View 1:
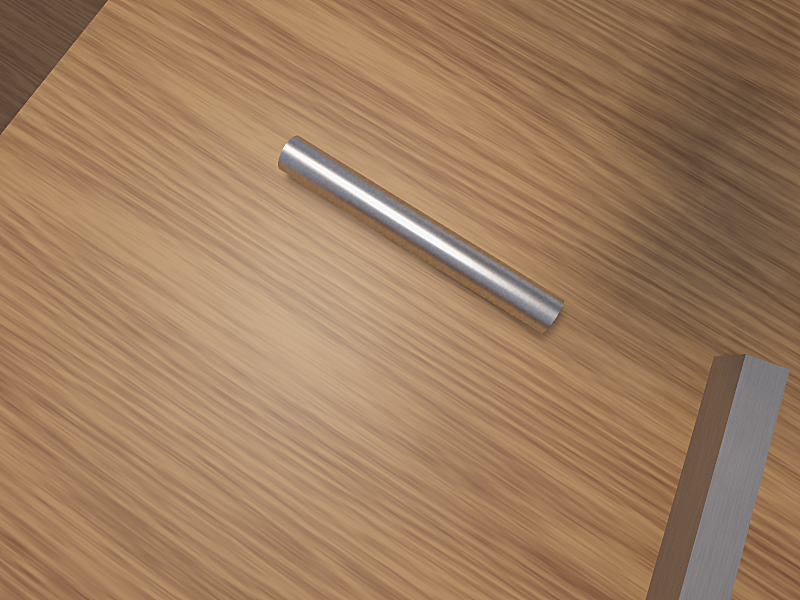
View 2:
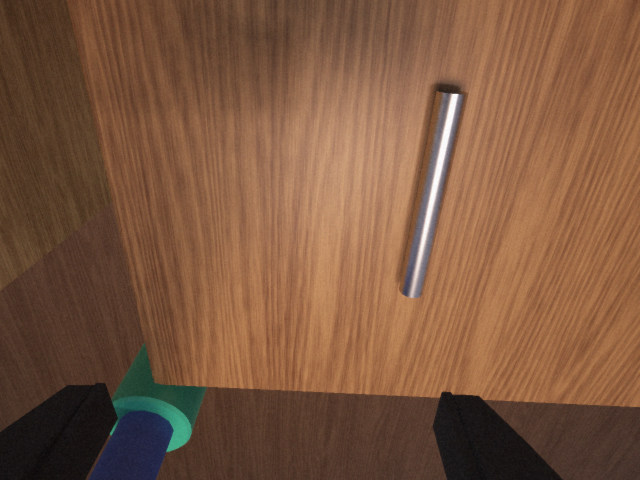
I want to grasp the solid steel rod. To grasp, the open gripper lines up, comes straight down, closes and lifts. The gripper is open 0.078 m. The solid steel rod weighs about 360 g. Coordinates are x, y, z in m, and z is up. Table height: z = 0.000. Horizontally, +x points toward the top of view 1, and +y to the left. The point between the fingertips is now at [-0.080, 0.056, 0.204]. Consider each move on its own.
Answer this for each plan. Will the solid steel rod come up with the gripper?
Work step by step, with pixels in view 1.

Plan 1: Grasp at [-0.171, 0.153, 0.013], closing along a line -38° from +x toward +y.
Open fingertips: [313, 356] and [413, 231]
Their height above the table: 0.013 m
Way in: a finger hits the solid steel rod at [426, 232].
Answer: No.

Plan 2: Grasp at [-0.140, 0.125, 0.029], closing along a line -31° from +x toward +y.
Open fingertips: [378, 291] and [464, 150]
Their height above the table: 0.029 m
Way in: clear.
Between the pads: nothing. They close 0.010 m short of it.
Answer: No.
